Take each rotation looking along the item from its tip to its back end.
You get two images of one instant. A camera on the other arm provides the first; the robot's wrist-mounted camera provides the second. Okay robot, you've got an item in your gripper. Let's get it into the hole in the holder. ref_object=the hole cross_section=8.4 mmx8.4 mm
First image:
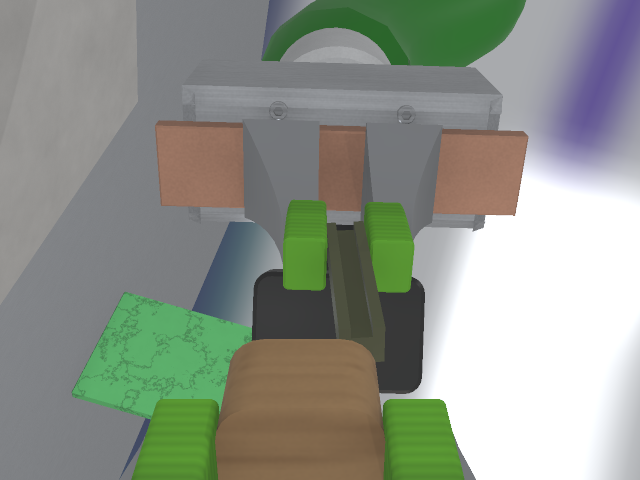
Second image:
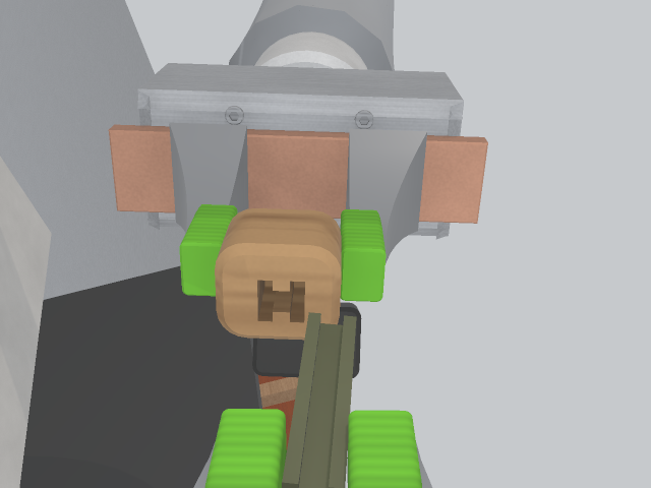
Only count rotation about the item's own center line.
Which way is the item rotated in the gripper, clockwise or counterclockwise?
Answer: Counterclockwise
